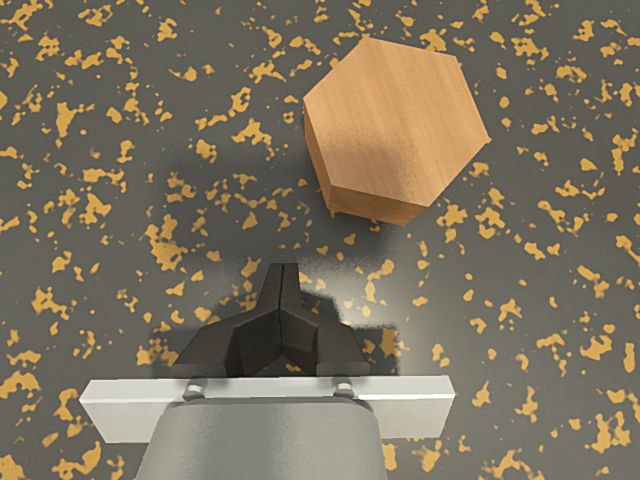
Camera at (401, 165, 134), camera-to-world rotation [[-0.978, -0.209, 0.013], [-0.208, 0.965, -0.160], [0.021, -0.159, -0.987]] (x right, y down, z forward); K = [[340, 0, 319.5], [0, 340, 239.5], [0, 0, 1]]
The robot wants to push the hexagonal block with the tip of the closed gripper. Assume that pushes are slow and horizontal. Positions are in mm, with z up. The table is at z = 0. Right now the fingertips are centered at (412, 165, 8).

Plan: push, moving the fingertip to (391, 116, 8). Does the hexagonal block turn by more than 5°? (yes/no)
no
